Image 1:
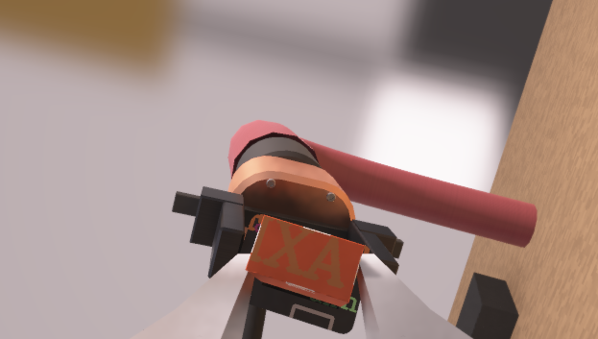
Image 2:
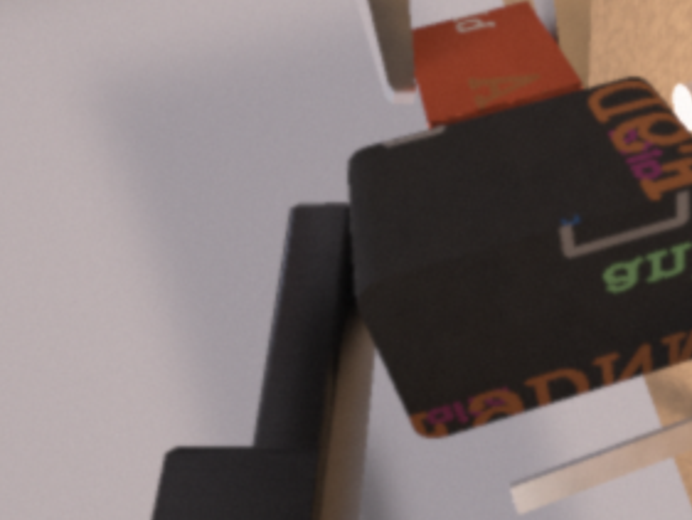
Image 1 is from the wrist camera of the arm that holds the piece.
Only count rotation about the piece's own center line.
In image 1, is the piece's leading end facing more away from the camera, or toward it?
Away
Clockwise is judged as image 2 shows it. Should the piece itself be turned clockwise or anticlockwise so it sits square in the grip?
Clockwise
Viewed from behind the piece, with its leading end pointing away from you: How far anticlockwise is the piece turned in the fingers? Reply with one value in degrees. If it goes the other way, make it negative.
-17
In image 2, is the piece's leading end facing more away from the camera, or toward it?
Toward
